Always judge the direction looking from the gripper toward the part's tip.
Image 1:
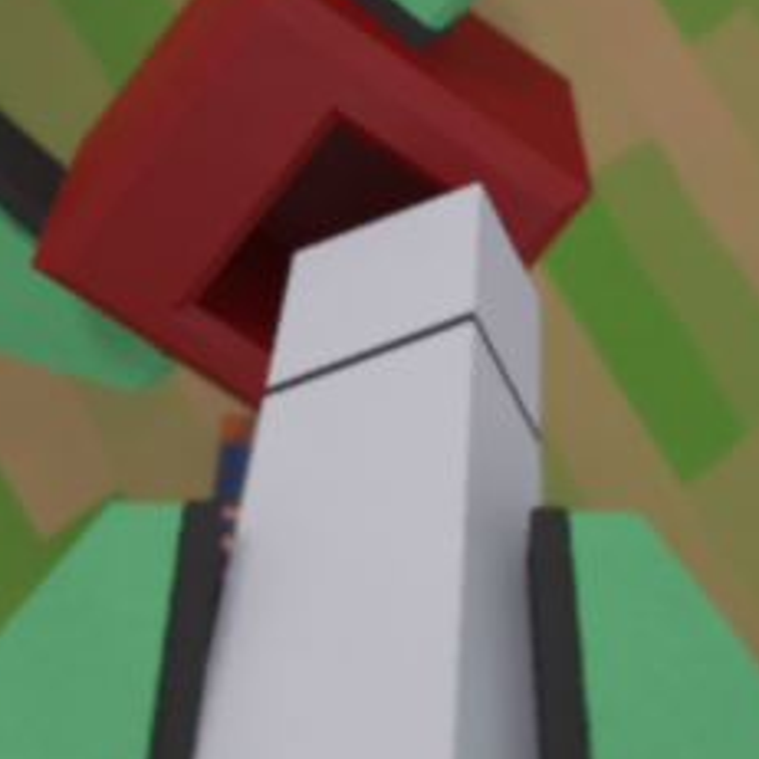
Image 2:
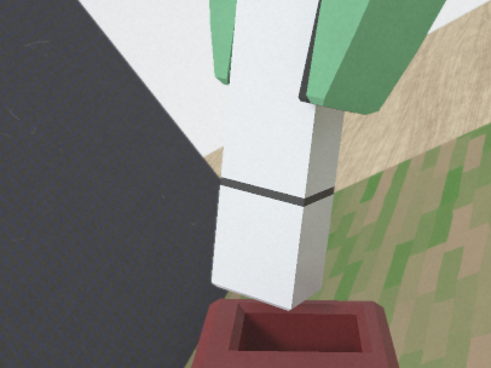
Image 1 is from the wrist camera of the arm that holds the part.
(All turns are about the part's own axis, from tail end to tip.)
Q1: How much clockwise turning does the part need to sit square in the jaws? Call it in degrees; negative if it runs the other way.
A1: 27
